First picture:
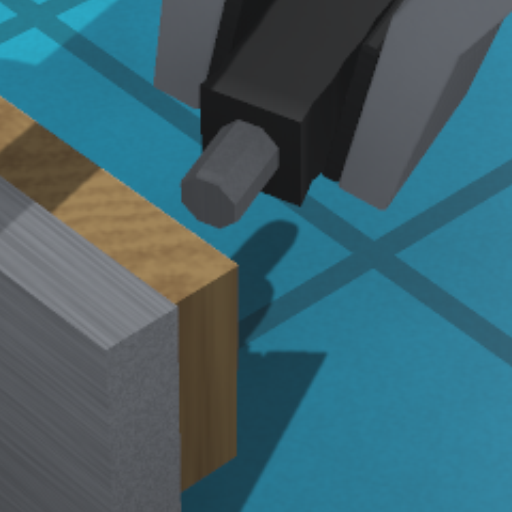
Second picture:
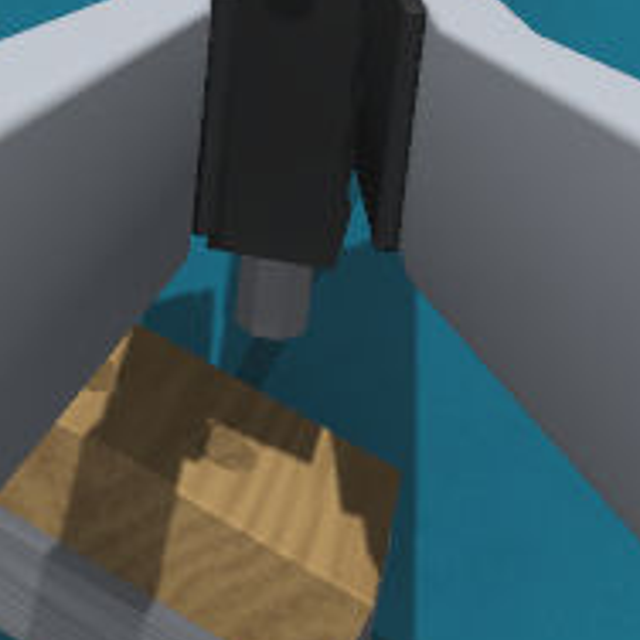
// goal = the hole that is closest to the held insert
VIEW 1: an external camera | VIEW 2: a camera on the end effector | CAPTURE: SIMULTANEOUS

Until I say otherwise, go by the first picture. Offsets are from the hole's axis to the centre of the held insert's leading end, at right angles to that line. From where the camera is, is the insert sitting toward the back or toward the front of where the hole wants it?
back
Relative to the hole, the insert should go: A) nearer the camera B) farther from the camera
A
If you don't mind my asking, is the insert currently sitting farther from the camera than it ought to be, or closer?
farther
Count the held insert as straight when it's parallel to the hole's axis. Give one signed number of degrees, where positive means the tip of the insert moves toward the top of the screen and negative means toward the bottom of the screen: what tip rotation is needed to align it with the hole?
18
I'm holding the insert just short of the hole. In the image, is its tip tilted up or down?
Down
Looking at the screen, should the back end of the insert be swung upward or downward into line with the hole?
downward
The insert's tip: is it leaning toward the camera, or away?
toward
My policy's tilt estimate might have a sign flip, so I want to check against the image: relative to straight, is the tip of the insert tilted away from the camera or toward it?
The tip is tilted toward the camera.
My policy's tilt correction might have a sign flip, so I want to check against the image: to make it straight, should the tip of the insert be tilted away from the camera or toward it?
The tip should be tilted away from the camera.
